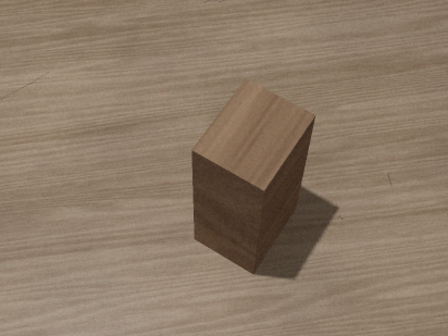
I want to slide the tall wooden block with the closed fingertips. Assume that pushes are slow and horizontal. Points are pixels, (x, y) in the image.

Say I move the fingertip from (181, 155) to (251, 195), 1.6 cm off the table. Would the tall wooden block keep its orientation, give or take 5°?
No.
